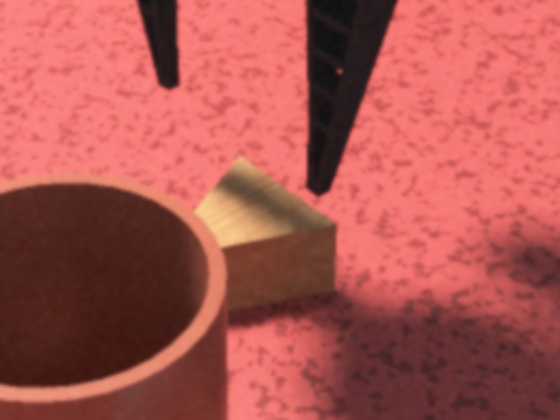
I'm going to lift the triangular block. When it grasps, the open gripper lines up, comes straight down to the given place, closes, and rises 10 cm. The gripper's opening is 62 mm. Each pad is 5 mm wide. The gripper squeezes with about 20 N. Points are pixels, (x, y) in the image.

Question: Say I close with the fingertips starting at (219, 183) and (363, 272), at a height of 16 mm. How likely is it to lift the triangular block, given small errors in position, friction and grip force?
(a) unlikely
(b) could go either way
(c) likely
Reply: b
